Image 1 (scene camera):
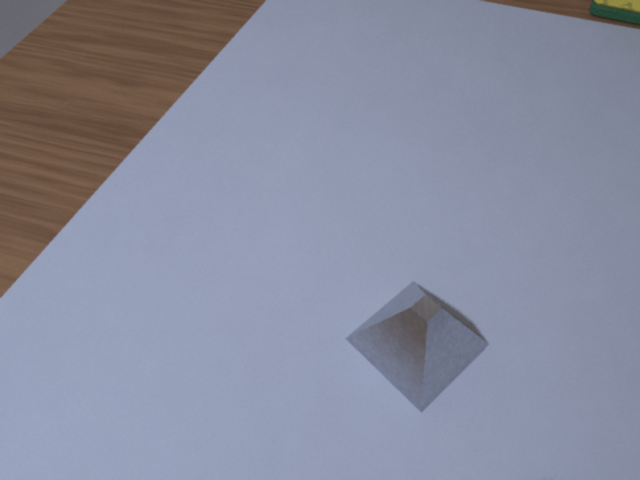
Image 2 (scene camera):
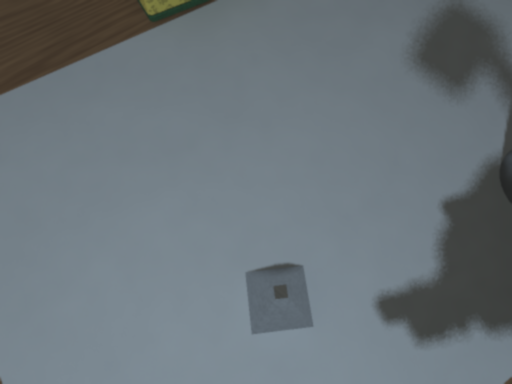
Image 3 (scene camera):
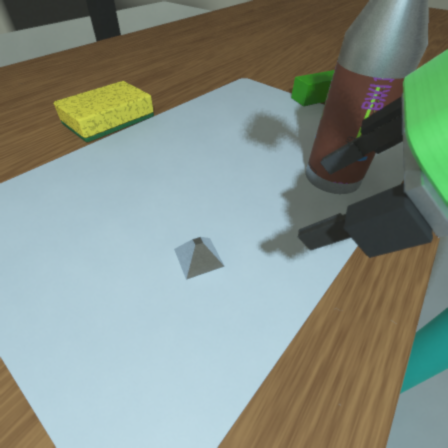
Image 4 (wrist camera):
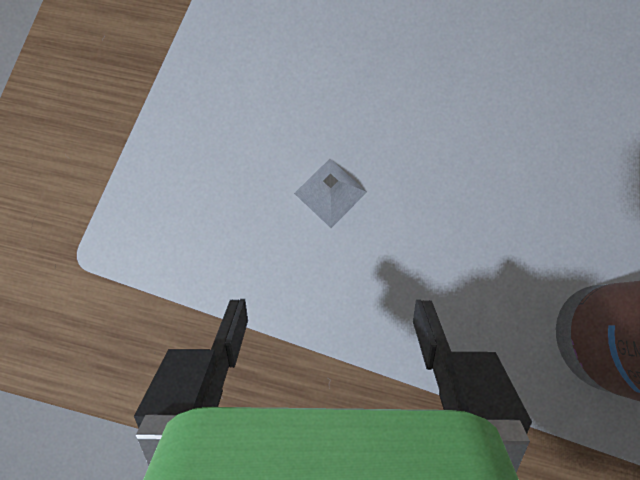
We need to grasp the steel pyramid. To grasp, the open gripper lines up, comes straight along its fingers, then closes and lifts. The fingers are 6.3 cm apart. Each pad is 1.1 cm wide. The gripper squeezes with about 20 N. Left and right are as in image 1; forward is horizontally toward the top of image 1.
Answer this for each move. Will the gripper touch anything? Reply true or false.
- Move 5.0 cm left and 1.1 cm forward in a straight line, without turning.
false
